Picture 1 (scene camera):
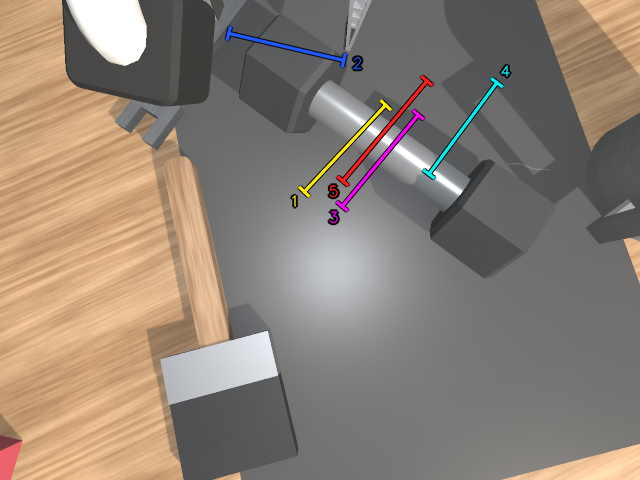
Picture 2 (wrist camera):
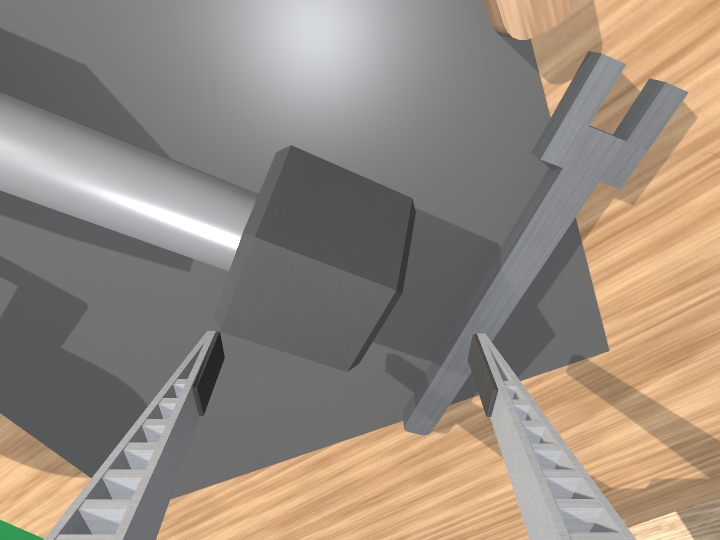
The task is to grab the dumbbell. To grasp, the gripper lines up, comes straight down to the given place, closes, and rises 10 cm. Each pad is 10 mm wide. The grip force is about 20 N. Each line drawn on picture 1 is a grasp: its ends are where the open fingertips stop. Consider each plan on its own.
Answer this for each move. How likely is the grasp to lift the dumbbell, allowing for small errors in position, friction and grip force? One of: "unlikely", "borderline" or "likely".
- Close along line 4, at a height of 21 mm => unlikely
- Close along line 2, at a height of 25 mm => unlikely
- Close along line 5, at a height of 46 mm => unlikely
